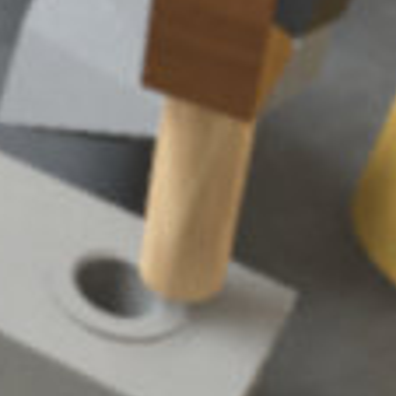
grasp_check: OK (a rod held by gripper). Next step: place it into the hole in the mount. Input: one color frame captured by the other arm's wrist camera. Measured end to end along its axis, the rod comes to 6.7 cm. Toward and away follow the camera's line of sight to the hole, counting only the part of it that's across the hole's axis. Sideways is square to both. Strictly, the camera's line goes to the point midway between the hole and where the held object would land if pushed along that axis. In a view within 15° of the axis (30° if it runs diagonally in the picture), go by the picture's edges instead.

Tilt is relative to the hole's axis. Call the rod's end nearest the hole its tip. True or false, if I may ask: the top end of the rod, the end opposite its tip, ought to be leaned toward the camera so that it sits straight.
False
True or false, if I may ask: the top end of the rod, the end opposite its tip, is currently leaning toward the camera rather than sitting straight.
True
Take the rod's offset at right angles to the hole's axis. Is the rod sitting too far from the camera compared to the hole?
Yes
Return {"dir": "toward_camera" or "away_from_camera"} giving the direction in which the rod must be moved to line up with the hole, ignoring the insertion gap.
{"dir": "toward_camera"}
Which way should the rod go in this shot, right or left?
It should go left.
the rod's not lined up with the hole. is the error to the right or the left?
to the right
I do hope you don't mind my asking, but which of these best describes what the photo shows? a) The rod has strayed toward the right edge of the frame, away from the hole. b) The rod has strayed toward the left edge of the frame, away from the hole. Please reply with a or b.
a
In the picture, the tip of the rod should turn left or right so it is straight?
left
